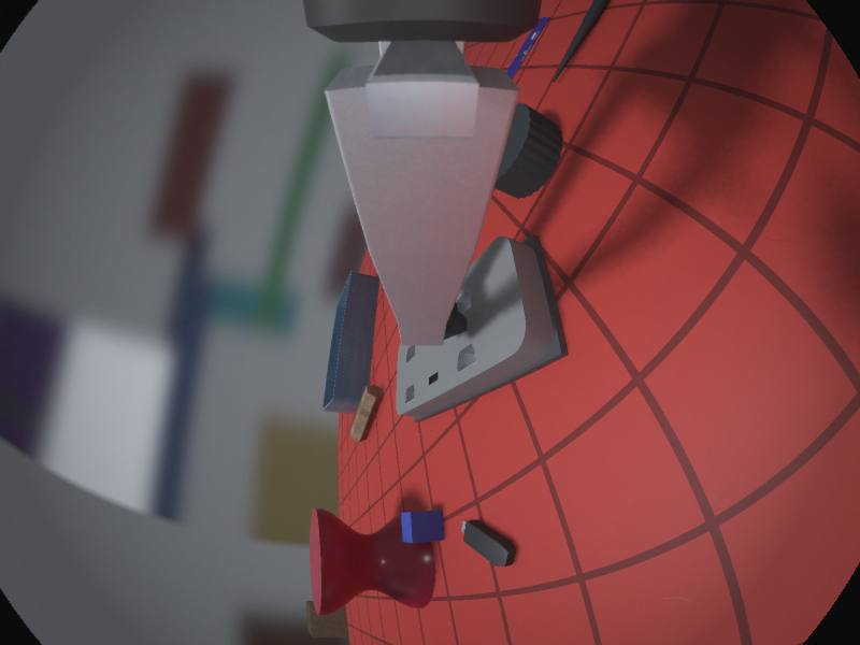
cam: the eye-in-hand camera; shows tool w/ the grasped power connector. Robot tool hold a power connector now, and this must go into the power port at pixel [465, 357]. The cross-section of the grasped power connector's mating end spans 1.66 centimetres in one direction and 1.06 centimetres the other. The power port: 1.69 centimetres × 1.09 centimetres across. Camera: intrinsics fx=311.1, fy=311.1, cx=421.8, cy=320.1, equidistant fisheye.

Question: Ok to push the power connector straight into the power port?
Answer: No. Swing the power connector's tail end 12 degrees toward the bottom of the picture and 17 degrees to the far side, pivoting on its tip. Move the power connector 14.5 mm toward the bottom of the picture and 8.6 mm to the near side. Then guide it straight in.
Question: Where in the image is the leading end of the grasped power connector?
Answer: (454, 326)
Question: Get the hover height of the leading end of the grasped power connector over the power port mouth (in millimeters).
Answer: 5.2 mm
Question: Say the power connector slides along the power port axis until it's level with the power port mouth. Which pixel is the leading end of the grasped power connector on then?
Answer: (463, 328)
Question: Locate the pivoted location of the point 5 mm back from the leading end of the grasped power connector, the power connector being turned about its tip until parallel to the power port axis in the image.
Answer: (446, 325)
